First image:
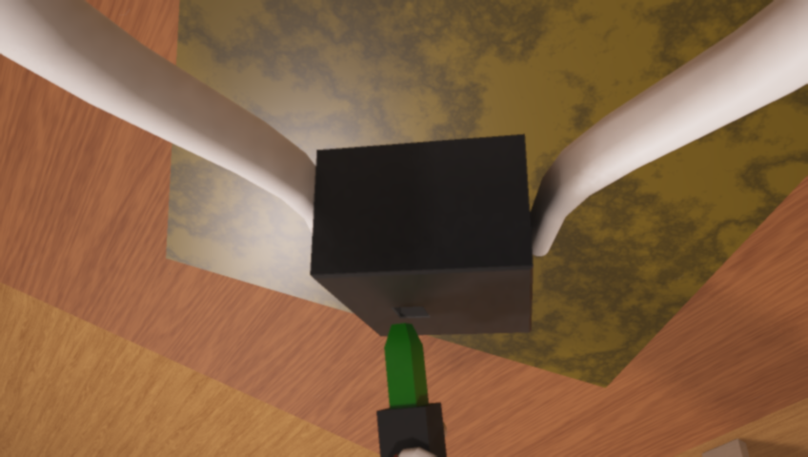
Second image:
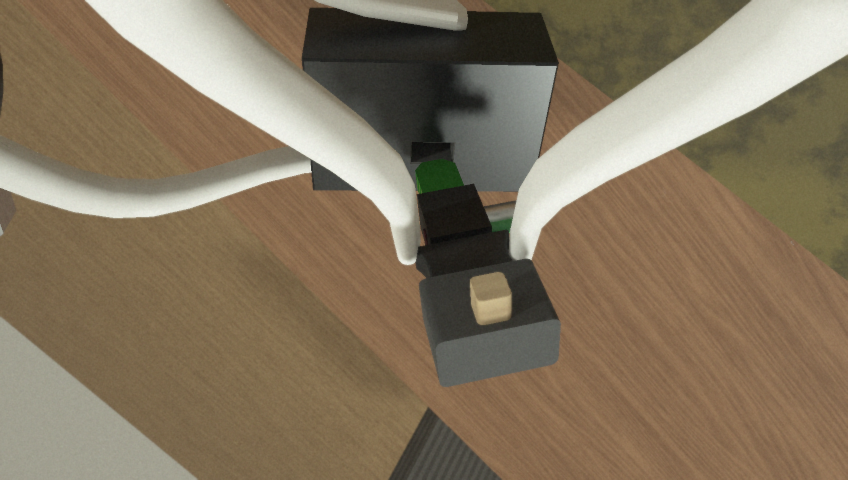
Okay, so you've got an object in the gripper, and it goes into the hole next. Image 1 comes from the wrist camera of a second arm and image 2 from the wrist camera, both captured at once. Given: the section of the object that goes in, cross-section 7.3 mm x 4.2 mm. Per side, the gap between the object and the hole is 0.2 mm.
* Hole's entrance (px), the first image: (411, 312)
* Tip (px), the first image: (401, 324)
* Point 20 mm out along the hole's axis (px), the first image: (410, 445)
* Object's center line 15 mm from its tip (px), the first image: (411, 422)
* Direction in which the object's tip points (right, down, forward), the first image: [-0.10, -0.97, 0.21]
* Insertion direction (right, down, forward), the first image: [0.01, -0.94, 0.34]
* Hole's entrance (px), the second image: (432, 153)
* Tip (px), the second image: (432, 165)
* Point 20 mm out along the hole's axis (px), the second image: (438, 227)
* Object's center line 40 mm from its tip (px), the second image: (488, 322)
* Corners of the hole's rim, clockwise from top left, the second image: (411, 142), (454, 143), (452, 163), (411, 162)
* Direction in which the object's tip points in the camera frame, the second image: [-0.19, -0.64, 0.75]
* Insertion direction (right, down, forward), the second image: [-0.04, -0.70, 0.71]
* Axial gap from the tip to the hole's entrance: 1.8 mm
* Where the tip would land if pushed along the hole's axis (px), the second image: (431, 159)
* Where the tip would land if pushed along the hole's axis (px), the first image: (402, 312)

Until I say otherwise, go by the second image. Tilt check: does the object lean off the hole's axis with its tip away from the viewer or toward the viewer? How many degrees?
Away, 4°

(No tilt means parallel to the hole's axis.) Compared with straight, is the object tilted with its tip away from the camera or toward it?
It's tilted with its tip away from the camera.

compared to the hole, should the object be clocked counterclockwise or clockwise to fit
clockwise

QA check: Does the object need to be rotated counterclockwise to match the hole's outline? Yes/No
No

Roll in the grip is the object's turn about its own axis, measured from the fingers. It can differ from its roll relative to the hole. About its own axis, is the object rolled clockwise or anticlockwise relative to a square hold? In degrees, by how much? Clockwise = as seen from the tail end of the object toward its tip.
Anticlockwise, 5°

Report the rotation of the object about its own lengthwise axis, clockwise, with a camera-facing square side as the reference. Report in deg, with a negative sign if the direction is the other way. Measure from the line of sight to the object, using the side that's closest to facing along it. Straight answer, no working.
11

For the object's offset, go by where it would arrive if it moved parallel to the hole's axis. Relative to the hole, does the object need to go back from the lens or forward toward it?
Forward toward the lens, 1.5 mm.

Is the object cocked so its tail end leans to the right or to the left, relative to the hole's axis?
Right

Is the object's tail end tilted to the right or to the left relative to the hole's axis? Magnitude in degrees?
Right, 9°

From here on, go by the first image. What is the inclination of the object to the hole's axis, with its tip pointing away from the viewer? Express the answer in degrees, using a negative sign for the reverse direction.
-7

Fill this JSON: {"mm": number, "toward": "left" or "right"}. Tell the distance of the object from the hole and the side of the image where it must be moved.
{"mm": 1.5, "toward": "right"}
